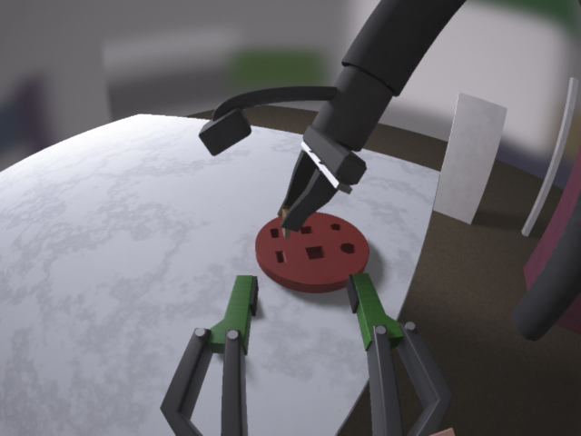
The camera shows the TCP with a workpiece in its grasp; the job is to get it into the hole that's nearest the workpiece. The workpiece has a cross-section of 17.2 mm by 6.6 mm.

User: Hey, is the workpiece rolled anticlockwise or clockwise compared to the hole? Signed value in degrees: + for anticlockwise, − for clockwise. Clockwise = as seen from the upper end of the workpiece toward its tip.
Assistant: 0

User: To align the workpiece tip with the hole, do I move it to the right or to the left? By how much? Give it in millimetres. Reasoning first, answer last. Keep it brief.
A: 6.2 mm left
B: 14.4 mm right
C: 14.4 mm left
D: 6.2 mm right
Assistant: Tip at (286, 234), hole at (280, 256)
Gap along the axis ≈ 33.2 mm
Pushed straight in, it lands at (285, 255)
Its miss has a component of 5.0 px to the right
Scale that way ≈ 0.8 px/mm
Offset = 5.0 / 0.8 = 6.2 mm
Answer: A
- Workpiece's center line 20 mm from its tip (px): (286, 220)
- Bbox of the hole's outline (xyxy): [276, 251, 285, 262]
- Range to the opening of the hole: 31.1 cm
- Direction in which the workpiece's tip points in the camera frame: [-0.03, 0.83, 0.55]
